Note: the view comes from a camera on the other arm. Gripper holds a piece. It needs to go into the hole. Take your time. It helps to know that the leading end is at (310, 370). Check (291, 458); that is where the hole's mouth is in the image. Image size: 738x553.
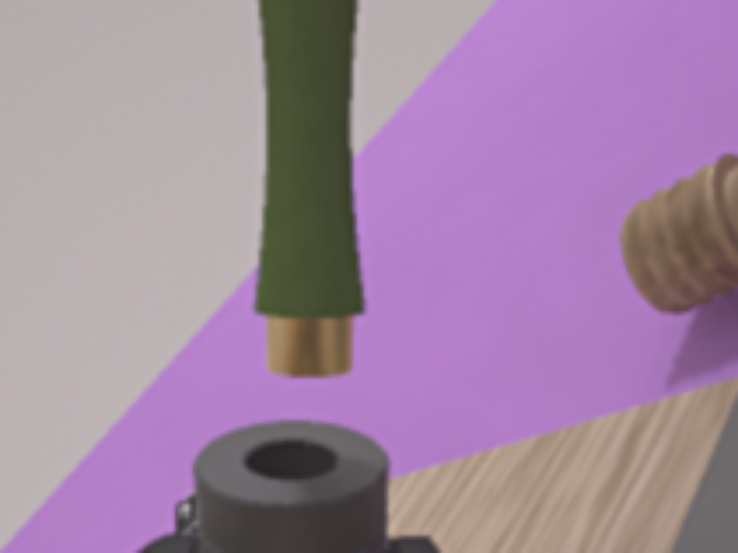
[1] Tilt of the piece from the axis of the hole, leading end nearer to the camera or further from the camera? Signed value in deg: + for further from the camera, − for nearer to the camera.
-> -10
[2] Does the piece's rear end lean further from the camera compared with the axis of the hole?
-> yes
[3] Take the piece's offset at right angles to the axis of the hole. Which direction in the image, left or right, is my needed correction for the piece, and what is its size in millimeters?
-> Left, 2.3 mm
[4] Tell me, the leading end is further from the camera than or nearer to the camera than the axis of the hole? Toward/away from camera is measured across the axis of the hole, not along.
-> further
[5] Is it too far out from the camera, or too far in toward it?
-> Too far out from the camera, 2.5 mm.
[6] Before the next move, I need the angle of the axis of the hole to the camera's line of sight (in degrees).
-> 64°
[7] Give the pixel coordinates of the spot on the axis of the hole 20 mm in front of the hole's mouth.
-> (287, 284)
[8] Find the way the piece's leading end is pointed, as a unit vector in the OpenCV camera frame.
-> [-0.01, 0.94, 0.34]
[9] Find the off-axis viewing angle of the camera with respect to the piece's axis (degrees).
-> 80°
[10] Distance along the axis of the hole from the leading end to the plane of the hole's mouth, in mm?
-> 9.7 mm
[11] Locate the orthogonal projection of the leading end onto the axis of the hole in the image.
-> (289, 378)
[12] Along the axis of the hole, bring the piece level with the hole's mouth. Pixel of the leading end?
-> (311, 448)
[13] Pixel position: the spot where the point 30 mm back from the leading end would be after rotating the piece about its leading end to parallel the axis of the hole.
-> (305, 75)
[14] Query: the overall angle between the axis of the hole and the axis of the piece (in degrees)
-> 10°
